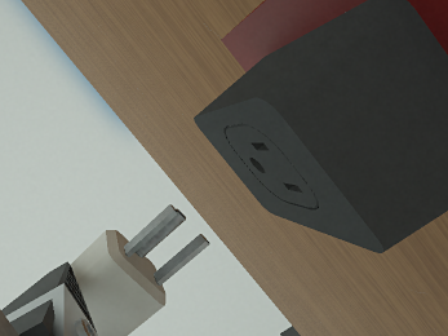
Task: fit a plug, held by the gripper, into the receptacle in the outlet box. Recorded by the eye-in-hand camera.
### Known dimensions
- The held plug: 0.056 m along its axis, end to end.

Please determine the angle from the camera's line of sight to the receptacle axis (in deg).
75 degrees

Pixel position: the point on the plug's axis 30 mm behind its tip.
[112, 284]

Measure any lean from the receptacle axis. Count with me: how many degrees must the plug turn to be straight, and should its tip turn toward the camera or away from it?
5 degrees, away from the camera.

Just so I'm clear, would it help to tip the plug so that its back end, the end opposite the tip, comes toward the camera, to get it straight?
Yes

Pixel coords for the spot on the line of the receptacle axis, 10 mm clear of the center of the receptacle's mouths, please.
[232, 193]

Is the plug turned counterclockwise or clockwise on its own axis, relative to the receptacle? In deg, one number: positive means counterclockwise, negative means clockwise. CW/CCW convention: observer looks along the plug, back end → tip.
-5

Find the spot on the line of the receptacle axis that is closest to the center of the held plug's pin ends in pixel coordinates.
[193, 223]

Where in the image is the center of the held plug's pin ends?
[186, 218]

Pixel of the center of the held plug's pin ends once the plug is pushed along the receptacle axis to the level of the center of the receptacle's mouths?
[251, 167]

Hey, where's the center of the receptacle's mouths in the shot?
[266, 166]

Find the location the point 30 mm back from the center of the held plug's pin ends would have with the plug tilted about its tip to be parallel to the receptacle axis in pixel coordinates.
[106, 280]

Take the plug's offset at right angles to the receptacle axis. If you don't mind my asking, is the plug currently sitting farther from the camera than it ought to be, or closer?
farther

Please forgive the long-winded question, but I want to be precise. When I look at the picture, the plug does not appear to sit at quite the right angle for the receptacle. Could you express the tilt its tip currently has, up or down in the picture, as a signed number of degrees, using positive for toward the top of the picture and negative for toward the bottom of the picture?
+4°

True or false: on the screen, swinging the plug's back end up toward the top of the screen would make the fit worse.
False

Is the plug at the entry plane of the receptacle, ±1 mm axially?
no
